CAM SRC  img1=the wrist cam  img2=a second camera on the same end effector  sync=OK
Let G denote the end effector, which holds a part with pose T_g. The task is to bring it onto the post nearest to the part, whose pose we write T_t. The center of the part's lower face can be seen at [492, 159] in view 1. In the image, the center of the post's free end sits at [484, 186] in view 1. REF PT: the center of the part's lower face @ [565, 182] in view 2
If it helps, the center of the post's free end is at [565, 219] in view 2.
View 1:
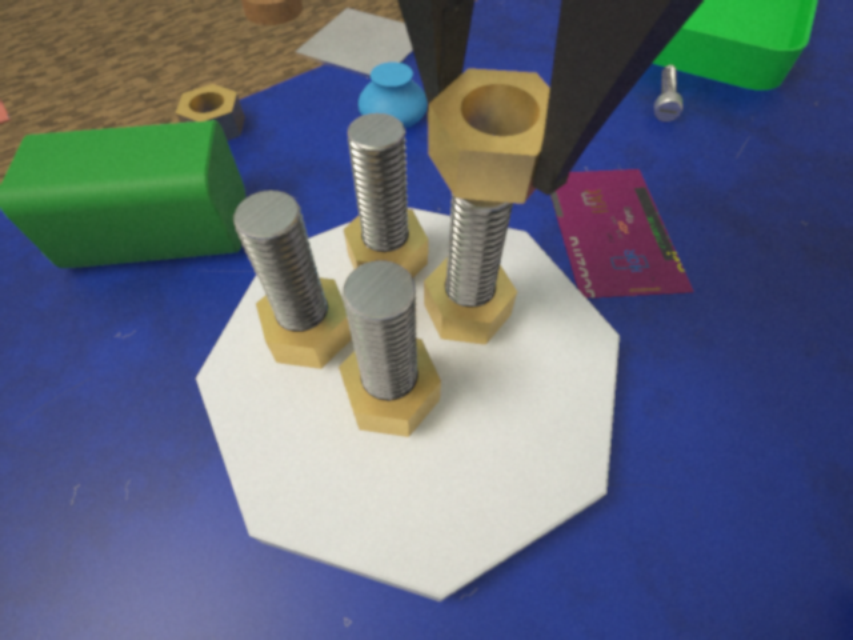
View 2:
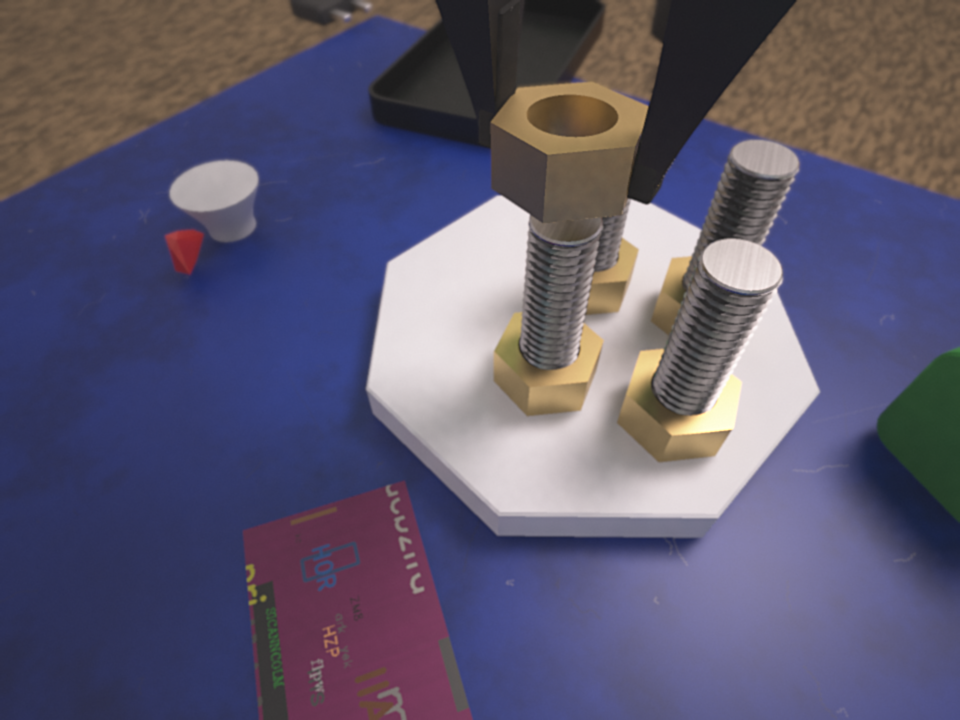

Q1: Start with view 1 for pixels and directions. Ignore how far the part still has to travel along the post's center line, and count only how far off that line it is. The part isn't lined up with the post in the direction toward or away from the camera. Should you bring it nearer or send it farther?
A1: Farther

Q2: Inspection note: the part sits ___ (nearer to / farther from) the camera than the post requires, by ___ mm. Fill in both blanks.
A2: Nearer to, 0.7 mm

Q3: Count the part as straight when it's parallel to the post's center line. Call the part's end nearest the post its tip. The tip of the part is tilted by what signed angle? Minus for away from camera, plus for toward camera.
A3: -3°
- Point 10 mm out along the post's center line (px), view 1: [488, 159]
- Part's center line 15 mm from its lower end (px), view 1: [499, 115]
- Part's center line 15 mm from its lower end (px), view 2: [571, 123]
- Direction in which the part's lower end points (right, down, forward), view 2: [0.02, 0.66, 0.75]
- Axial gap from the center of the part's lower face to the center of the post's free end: 10.6 mm
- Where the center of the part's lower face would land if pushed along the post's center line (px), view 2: [560, 217]
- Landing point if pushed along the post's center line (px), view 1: [488, 188]

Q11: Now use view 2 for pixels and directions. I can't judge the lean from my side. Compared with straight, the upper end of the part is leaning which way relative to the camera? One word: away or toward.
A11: away

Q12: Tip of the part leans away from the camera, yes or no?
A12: No
